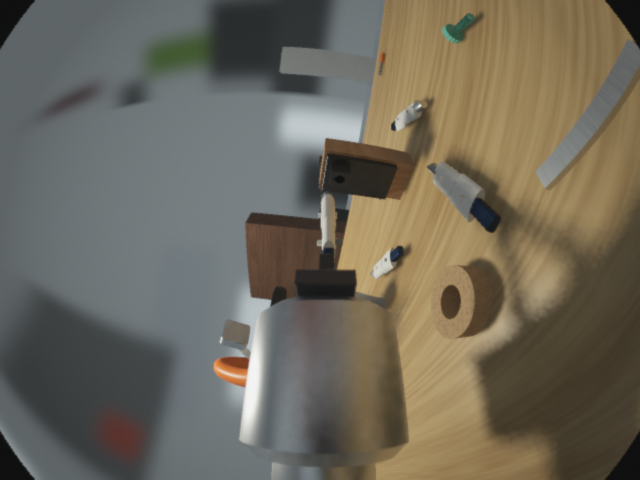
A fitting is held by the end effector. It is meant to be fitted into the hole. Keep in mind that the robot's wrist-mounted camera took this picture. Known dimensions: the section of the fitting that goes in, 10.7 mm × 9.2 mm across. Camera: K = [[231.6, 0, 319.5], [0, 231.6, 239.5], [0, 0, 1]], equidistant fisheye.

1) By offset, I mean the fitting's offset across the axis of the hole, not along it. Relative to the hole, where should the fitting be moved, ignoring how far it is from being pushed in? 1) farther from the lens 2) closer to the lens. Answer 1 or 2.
1
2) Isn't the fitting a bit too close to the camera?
Yes
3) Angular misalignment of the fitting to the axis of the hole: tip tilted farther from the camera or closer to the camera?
Farther
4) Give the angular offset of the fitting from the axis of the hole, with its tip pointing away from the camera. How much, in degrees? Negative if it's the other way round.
7
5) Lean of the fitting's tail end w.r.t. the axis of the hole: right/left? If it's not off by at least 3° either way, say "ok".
ok
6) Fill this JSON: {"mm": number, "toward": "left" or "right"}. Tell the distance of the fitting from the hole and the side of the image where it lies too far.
{"mm": 11.6, "toward": "left"}
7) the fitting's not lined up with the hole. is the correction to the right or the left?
to the right
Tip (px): [327, 195]
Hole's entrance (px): [339, 179]
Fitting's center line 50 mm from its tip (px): [328, 233]
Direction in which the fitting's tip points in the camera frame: [0.02, -0.69, 0.72]
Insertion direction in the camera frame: [0.04, -0.77, 0.63]
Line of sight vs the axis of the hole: 36°
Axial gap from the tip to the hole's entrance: 29.0 mm
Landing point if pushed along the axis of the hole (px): [328, 177]
